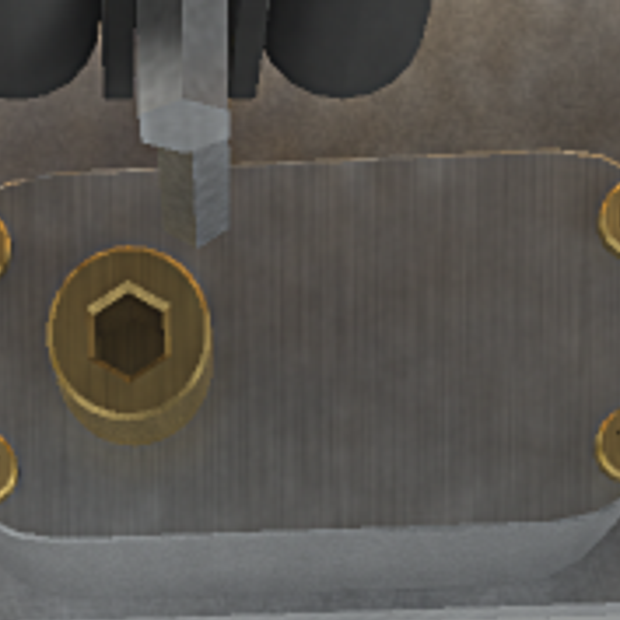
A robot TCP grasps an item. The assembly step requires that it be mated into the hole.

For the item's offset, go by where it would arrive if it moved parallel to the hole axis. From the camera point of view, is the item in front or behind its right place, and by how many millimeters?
Behind, 6 mm
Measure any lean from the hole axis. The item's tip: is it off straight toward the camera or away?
Toward, by 5°.
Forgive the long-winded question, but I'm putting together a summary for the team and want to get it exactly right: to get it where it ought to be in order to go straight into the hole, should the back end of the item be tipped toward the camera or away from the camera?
Toward
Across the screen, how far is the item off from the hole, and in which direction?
6 mm to the right
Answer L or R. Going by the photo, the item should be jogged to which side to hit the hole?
L
